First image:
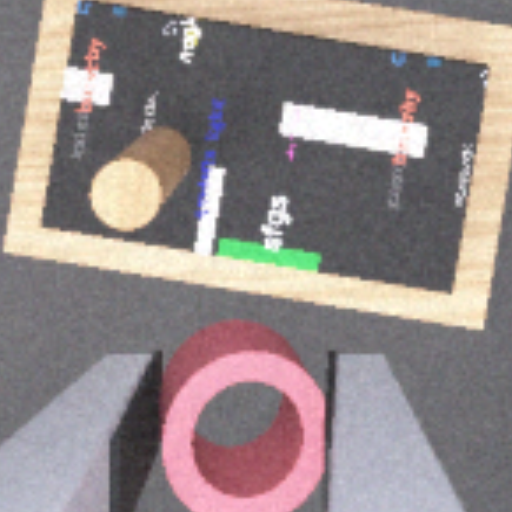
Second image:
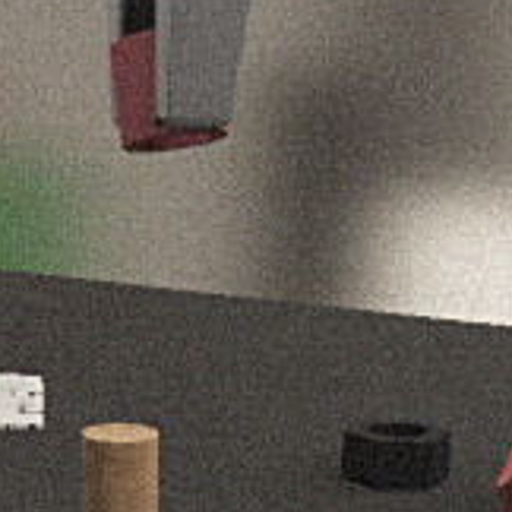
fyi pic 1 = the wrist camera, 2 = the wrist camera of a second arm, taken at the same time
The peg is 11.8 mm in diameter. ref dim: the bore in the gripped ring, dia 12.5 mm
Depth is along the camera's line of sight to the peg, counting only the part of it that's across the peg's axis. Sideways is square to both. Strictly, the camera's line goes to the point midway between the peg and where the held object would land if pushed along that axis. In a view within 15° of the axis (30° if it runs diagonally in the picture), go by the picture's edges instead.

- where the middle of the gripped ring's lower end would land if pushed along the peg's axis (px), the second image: x=168, y=397
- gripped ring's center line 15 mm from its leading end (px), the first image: x=245, y=430
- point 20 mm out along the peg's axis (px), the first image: x=97, y=224

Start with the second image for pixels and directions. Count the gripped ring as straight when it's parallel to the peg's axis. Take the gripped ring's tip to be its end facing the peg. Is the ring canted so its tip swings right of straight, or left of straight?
Right
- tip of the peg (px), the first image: x=125, y=194
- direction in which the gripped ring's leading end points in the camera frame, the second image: [0.16, 0.99, -0.01]

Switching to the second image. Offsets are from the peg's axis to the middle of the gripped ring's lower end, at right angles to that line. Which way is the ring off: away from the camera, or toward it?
away

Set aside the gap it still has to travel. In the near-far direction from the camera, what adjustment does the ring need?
Move it nearer the camera.
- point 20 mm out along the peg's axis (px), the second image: x=121, y=304
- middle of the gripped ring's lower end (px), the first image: x=233, y=395
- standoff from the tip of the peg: 44.6 mm

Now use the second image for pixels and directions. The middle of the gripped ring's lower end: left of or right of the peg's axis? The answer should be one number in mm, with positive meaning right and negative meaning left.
8.0
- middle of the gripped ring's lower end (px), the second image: x=175, y=142

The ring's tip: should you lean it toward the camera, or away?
away
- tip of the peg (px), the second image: x=120, y=432
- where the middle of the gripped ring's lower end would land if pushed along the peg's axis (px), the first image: x=263, y=287

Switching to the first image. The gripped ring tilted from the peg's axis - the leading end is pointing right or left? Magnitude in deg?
left, 6 deg

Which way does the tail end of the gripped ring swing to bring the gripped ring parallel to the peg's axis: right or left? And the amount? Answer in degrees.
left, 6 deg

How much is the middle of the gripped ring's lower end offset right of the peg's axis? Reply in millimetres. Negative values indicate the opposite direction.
27.6

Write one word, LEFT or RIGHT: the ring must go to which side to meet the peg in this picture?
LEFT
